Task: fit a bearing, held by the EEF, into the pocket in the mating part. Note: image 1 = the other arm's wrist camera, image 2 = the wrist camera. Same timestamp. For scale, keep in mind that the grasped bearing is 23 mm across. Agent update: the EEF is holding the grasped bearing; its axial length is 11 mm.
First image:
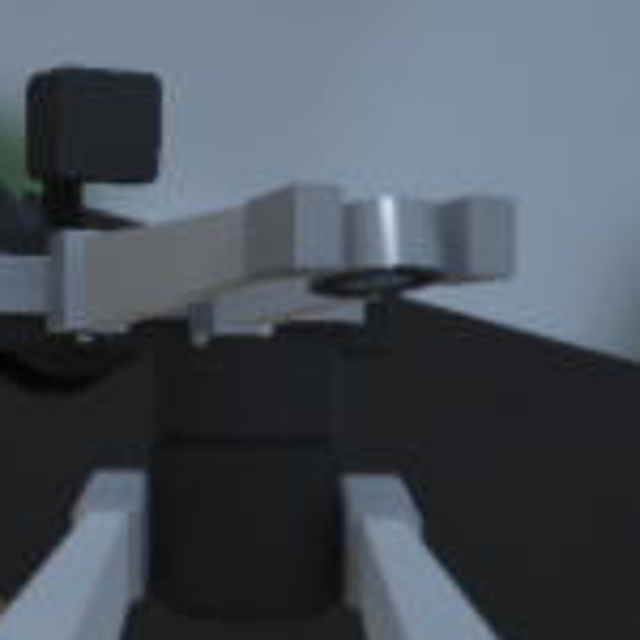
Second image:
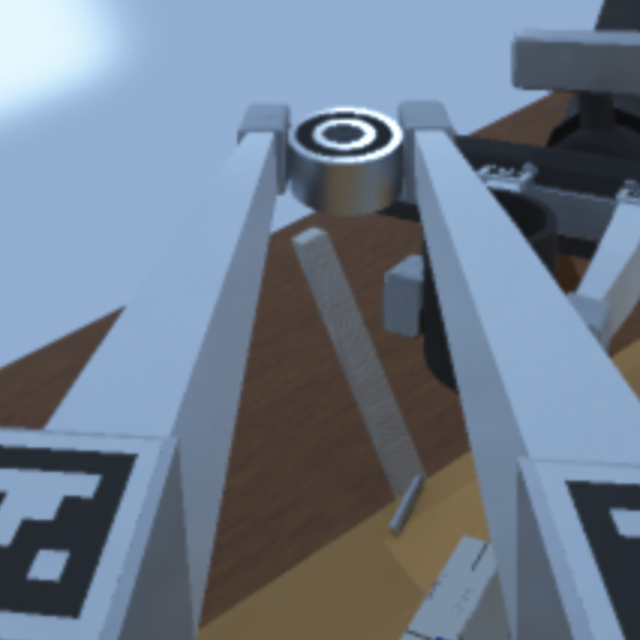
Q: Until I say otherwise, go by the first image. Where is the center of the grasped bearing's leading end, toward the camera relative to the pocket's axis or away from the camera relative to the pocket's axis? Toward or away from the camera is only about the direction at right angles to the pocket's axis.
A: away

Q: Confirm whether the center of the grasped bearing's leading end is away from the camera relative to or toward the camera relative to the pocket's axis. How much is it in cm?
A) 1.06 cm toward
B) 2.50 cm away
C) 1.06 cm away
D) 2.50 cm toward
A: B

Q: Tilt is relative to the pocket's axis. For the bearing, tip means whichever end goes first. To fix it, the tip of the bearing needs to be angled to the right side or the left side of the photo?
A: It needs to be angled to the left side.

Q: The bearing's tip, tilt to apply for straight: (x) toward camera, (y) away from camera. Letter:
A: y

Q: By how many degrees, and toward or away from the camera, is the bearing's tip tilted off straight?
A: 7 degrees, toward the camera.
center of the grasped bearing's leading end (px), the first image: [375, 282]
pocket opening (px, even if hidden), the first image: [242, 348]
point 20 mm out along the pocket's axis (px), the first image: [241, 215]
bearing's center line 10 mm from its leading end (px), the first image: [370, 226]
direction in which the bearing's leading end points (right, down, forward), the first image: [0.04, 0.98, -0.19]
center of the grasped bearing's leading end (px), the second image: [345, 183]
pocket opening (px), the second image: [487, 213]
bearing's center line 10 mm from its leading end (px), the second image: [344, 139]
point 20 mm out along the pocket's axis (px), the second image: [488, 125]
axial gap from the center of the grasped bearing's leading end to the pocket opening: 1.23 cm
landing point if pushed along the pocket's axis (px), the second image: [347, 238]
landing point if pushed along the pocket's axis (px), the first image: [376, 355]

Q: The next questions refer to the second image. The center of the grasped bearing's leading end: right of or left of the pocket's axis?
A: left

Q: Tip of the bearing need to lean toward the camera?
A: Yes

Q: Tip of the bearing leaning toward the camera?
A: No
